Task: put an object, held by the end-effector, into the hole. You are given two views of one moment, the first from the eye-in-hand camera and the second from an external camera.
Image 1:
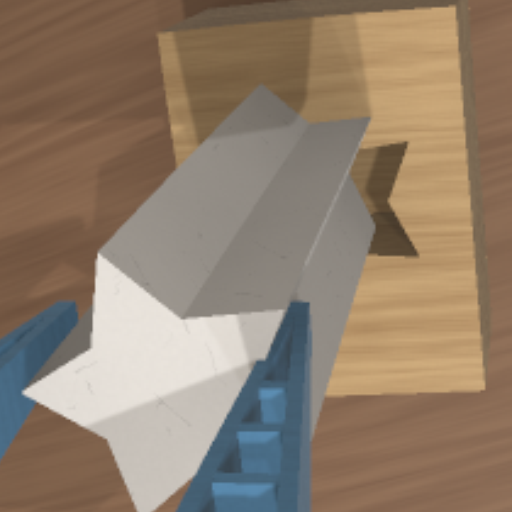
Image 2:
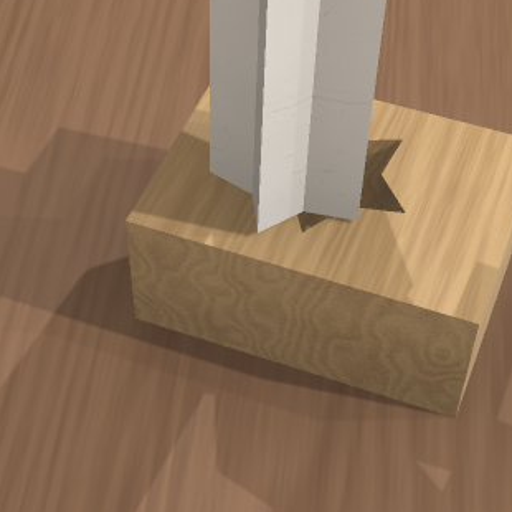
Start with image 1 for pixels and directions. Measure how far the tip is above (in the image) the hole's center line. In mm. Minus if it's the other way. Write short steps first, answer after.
Tip at (296, 173), hole at (332, 204)
Gap along the axis ≈ 0.8 mm
Pushed straight in, it lands at (297, 172)
Its miss has a component of 33.0 px up in the image
Scale that way ≈ 4.55 px/mm
Offset = 33.0 / 4.55 = 7.3 mm
Answer: 7.3
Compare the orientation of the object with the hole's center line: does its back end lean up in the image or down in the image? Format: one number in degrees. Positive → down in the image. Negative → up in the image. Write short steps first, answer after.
Tip at (296, 173)
50 mm back along its center line: (245, 257)
If it were straight, that would be at (233, 258)
The difference has a component of 0.4 px up in the image
At about 5.65 px/mm, that's 0.4 / 5.65 = 0.1 mm
Its back end leans asin(0.1 / 50) = 0° that way
Answer: 0
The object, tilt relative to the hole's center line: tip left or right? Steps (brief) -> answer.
Tip at (296, 173)
50 mm back along its center line: (245, 257)
If it were straight, that would be at (233, 258)
The difference has a component of 11.6 px right
At about 5.75 px/mm, that's 11.6 / 5.75 = 2.0 mm
Its back end leans asin(2.0 / 50) = 2° that way, so its tip points left
Answer: Left
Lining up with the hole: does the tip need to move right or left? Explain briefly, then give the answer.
Tip at (296, 173), hole at (332, 204)
Gap along the axis ≈ 0.8 mm
Pushed straight in, it lands at (297, 172)
Its miss has a component of 33.6 px left
Scale that way ≈ 4.64 px/mm
Offset = 33.6 / 4.64 = 7.2 mm
Answer: Right
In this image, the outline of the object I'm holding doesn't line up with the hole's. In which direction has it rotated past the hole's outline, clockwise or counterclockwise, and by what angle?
Clockwise, 4°.
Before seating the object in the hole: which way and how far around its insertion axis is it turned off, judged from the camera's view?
clockwise 4°
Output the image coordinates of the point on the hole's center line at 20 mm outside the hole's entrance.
(314, 237)
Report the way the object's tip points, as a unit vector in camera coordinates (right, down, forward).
[0.00, -0.38, 0.92]
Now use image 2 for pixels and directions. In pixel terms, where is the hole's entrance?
(331, 172)
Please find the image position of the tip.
(292, 179)
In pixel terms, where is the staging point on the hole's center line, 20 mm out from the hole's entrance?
(337, 108)
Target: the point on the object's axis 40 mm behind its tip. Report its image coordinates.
(302, 40)
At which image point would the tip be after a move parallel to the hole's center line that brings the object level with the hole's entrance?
(292, 182)
